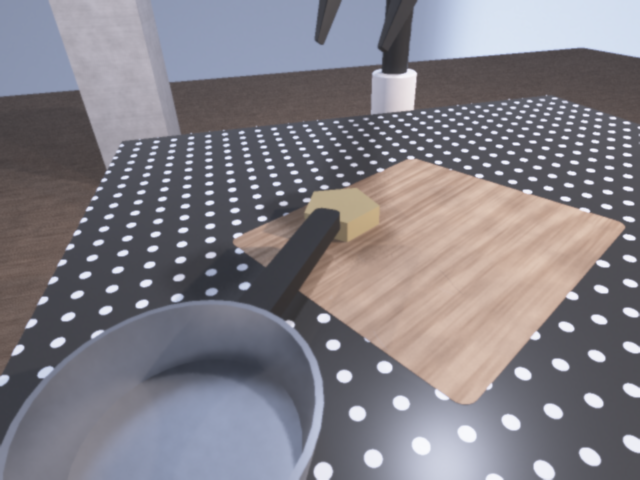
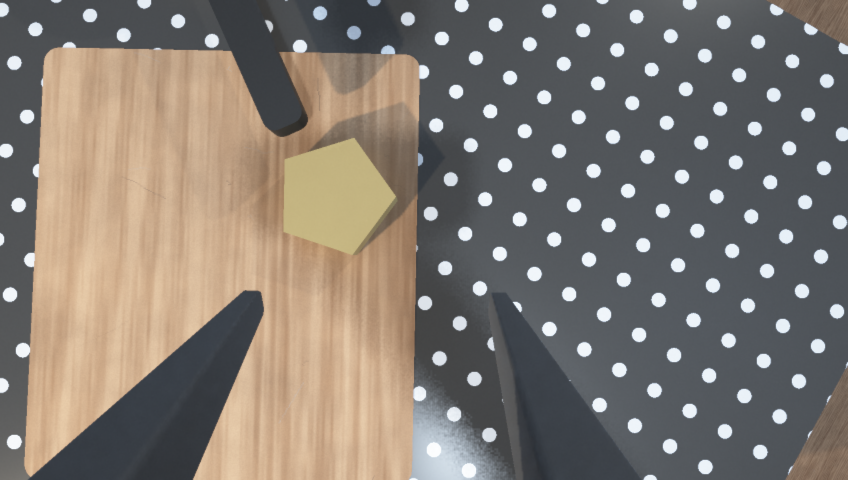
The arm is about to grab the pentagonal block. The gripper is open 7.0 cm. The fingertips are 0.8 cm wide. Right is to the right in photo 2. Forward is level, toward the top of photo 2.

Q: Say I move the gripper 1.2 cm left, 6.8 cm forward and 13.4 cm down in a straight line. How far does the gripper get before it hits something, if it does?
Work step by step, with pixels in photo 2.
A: Path of the gripper's tip: (376, 301) to (378, 166)
Height above the table: 14.0 cm to 0.6 cm
After 13.4 cm, a finger hits the pentagonal block at (316, 179).
Answer: About 13.4 cm
